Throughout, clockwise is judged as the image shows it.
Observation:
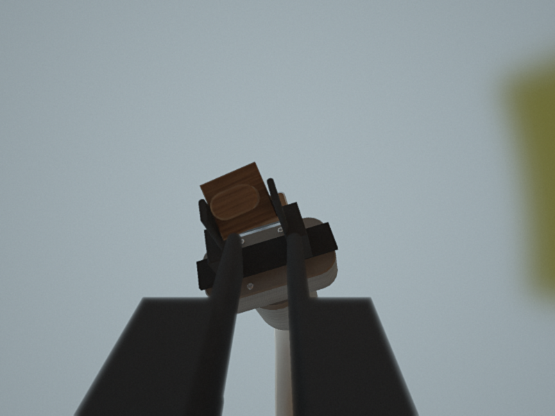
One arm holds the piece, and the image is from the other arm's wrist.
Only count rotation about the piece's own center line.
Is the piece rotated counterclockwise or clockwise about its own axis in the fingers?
Counterclockwise
